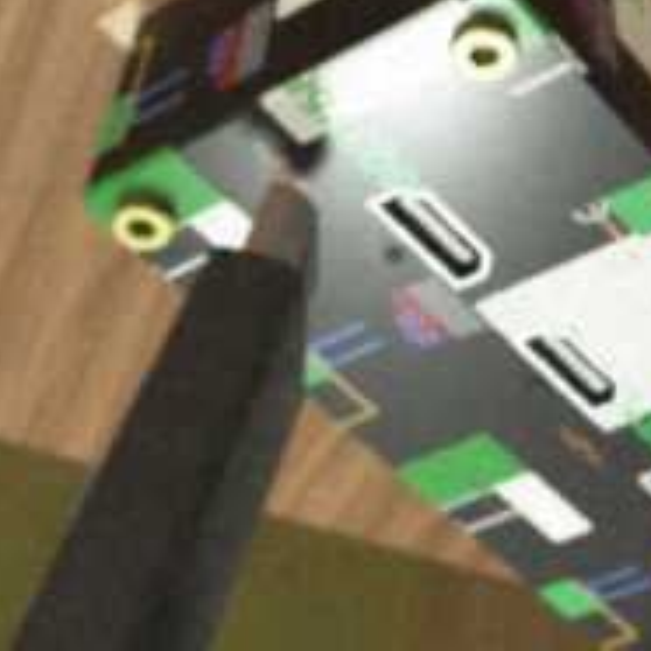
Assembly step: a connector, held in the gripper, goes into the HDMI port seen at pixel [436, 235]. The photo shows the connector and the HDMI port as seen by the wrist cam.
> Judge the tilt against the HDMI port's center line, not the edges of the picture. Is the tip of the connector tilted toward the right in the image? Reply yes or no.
yes

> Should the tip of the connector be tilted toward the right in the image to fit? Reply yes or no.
no

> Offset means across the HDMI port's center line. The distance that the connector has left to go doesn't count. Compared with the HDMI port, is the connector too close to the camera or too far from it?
Too close

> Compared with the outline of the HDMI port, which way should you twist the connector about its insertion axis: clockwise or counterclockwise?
Twist it counterclockwise.

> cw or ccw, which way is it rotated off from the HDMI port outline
cw

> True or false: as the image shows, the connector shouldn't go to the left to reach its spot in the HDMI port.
True
